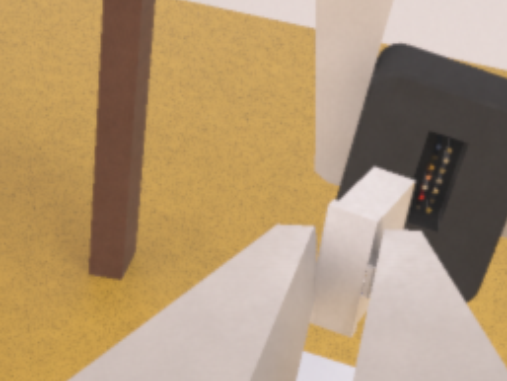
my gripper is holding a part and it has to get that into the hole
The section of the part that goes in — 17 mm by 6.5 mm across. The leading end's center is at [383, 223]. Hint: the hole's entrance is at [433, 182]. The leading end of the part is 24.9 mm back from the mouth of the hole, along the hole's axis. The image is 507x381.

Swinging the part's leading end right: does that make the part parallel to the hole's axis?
no

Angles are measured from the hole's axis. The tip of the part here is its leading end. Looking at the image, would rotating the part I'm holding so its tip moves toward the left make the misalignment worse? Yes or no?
No

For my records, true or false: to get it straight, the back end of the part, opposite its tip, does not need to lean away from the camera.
False

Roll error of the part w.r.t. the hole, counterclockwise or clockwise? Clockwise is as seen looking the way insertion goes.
counterclockwise

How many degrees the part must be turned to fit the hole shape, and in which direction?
4° clockwise

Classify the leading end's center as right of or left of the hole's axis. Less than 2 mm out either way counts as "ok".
left

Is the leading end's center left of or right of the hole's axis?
left

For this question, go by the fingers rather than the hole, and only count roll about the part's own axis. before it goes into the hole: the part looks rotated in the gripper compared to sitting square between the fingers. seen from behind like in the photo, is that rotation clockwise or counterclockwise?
clockwise

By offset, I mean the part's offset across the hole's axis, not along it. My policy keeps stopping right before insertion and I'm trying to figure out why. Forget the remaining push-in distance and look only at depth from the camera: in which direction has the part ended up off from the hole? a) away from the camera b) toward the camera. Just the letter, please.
b

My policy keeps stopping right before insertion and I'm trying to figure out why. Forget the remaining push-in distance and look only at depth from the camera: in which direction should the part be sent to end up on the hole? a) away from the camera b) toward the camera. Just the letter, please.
a
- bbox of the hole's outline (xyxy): [399, 130, 469, 231]
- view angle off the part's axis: 28°
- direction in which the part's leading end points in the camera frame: [0.24, -0.46, 0.85]
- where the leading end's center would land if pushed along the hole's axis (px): [394, 163]
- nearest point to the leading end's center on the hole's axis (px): [428, 245]
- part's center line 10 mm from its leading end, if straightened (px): [378, 253]
